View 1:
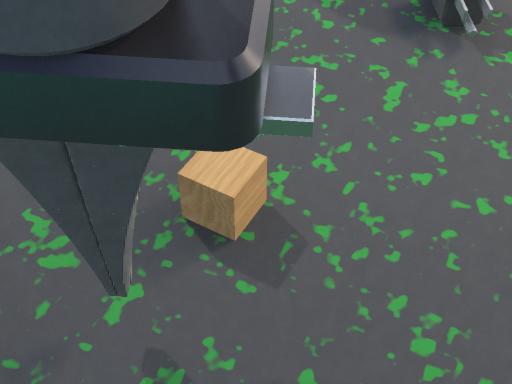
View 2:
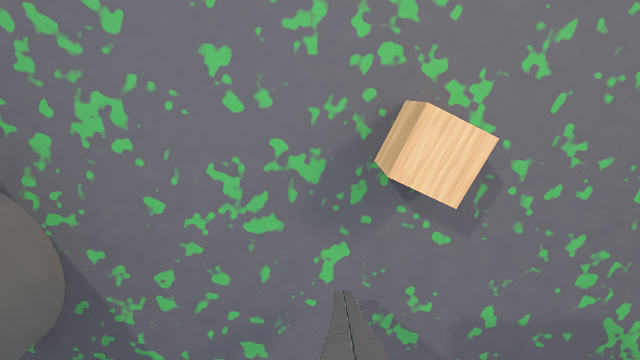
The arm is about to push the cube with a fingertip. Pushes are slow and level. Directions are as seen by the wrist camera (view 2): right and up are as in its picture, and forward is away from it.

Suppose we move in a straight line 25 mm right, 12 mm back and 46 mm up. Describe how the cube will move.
It slides along with almost no turn.

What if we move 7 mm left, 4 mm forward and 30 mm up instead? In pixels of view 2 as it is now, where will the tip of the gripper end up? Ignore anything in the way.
[324, 217]

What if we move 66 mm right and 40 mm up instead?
[518, 192]

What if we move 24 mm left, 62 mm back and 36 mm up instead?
[236, 227]
